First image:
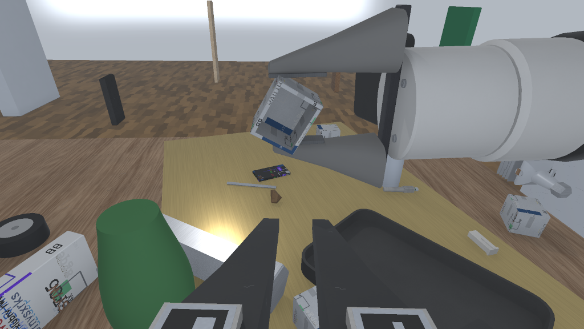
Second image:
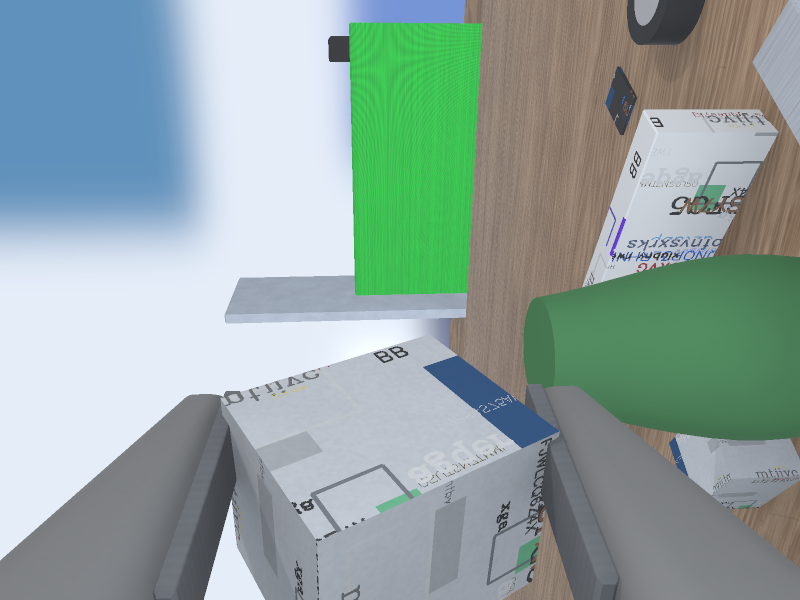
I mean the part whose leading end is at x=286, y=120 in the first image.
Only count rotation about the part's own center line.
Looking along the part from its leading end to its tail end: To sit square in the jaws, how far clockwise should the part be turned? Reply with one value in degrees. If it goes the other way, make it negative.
-31
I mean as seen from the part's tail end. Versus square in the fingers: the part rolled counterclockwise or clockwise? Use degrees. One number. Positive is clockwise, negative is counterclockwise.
-31
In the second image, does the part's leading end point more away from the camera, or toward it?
away
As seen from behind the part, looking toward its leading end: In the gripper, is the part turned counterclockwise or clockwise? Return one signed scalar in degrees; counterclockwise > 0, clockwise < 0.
31
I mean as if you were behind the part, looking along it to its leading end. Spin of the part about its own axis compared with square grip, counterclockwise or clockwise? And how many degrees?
counterclockwise, 31°
